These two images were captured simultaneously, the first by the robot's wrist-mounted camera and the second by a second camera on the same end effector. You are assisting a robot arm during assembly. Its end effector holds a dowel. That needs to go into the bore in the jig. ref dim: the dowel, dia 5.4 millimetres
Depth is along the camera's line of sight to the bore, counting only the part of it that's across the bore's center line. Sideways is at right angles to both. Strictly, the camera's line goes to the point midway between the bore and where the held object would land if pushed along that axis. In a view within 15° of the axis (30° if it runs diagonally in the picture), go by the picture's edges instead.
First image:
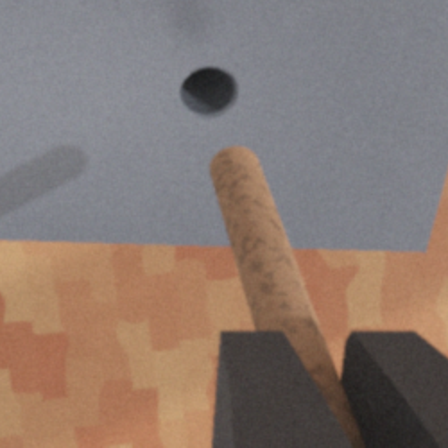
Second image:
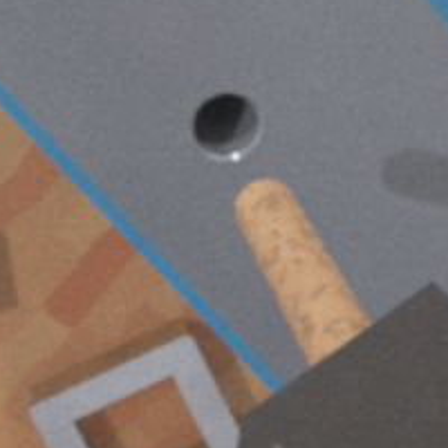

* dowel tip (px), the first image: (234,166)
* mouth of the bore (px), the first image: (207,92)
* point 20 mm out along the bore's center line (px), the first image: (238,187)
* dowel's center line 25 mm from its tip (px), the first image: (288,332)
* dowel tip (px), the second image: (264,207)
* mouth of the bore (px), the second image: (226,126)
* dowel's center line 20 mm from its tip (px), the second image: (333,330)
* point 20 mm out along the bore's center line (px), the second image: (278,217)
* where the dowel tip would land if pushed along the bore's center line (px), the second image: (222,131)
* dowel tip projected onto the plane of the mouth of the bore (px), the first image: (208,88)
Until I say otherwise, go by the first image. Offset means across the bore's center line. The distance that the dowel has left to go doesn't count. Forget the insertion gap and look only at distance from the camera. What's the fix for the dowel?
Move it away from the camera.
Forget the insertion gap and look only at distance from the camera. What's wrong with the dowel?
Too close to the camera.
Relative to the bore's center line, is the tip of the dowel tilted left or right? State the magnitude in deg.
0°
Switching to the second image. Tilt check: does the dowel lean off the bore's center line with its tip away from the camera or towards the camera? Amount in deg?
0°
